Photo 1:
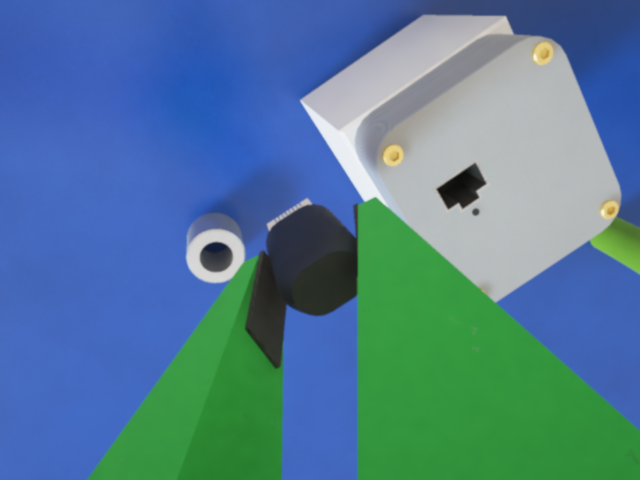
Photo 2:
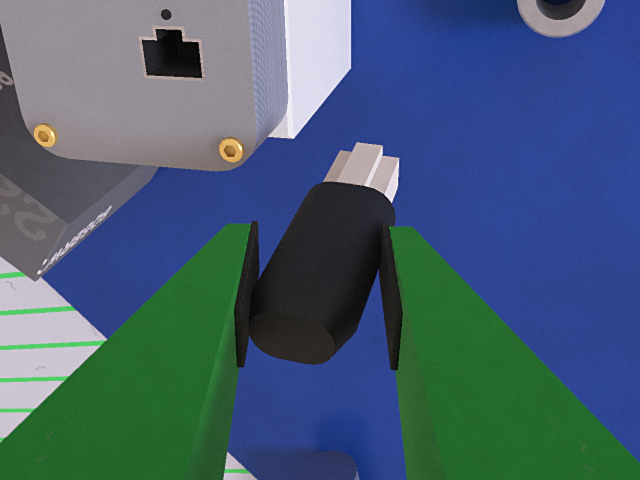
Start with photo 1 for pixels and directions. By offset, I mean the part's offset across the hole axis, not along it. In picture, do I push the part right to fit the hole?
Yes
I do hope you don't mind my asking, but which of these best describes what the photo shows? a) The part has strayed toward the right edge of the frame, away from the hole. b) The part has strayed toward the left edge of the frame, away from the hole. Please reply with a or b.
b
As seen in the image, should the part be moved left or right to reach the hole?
Right
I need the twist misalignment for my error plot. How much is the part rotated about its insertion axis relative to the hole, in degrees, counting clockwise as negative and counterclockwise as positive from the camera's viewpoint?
-2°
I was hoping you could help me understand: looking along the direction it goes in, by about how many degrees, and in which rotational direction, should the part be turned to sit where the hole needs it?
2° counterclockwise
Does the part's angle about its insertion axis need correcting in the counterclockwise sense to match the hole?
Yes.
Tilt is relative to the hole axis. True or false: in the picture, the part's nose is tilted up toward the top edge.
False
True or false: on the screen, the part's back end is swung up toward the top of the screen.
True
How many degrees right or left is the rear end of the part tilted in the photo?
2° left.
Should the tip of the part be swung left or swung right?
It should be swung left.
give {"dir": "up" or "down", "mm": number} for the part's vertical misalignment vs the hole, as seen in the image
{"dir": "down", "mm": 5.8}
